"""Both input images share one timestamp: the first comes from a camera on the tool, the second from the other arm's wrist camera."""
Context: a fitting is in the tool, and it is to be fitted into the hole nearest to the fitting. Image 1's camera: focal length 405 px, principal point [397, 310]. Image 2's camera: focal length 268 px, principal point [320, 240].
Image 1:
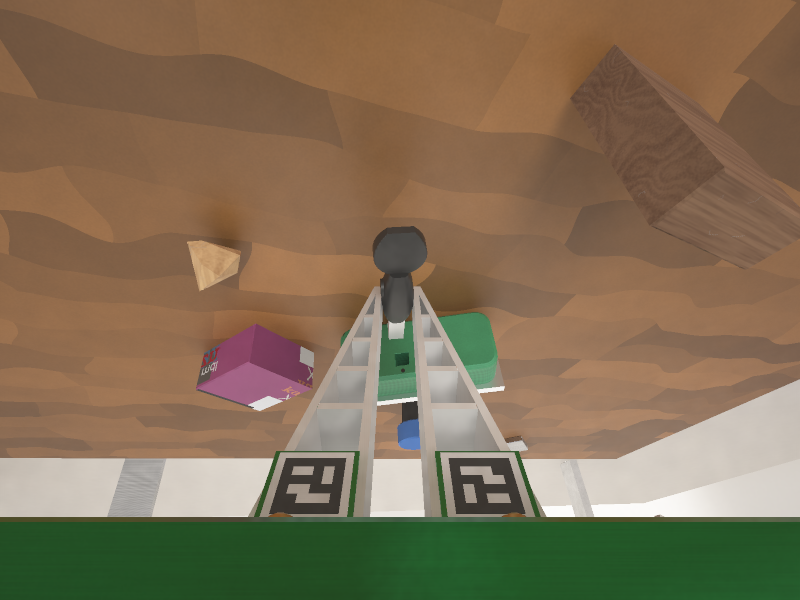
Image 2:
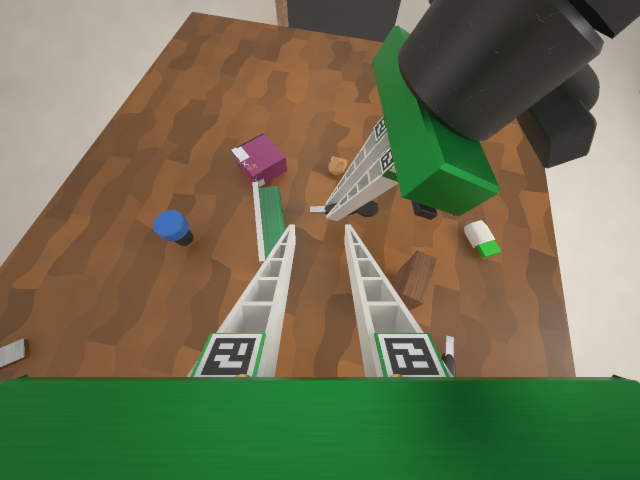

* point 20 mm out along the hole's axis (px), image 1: [396, 338]
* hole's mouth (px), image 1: [402, 358]
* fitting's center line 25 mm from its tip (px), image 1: [397, 303]
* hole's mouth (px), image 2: [282, 215]
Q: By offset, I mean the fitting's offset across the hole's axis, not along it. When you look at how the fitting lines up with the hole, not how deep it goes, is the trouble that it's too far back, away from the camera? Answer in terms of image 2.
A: No
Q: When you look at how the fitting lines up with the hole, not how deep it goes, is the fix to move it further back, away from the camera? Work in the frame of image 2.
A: Yes
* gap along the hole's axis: 27.2 mm
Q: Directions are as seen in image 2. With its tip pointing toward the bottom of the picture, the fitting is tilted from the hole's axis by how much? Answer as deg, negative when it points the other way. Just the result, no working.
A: -5
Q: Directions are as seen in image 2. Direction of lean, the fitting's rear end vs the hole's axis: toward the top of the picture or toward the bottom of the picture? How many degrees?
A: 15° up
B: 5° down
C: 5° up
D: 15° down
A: B
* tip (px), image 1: [395, 332]
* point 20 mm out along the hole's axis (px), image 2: [302, 212]
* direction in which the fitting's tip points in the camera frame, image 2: [-1.00, 0.04, 0.06]
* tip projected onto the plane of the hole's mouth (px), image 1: [403, 361]
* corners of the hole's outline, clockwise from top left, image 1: [394, 353], [408, 352], [409, 364], [395, 366]
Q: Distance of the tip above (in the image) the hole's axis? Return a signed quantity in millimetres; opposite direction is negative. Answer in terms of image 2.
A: 0.4
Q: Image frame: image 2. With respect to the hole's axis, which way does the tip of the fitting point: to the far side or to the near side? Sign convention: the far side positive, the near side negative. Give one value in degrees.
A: 9
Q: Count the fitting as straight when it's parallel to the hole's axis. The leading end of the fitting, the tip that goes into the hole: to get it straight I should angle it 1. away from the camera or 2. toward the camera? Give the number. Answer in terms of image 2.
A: 2
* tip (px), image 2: [310, 210]
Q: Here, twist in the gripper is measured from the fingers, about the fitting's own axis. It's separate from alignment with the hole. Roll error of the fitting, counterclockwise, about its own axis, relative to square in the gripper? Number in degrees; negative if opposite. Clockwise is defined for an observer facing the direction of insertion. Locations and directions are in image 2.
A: 5
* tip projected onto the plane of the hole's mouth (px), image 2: [282, 214]
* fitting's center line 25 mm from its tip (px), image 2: [335, 209]
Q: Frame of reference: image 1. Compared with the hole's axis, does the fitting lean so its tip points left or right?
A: left
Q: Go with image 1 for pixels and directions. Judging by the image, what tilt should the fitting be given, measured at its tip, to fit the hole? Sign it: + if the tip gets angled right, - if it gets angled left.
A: 8°
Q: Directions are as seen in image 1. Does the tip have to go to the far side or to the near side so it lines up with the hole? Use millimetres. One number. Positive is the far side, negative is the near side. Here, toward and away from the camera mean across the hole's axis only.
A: 1.6
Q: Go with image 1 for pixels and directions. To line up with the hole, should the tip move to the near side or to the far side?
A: far side
